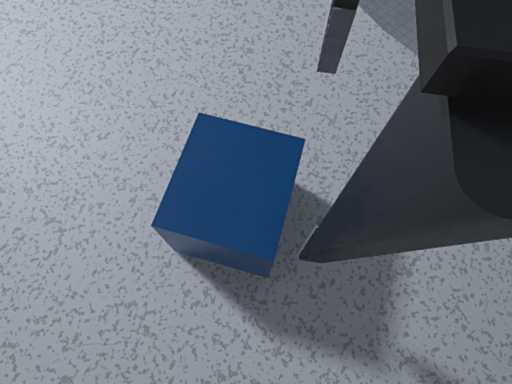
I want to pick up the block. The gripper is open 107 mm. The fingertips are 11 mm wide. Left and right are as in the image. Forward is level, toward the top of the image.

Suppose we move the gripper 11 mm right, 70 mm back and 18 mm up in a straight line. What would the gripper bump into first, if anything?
Nothing
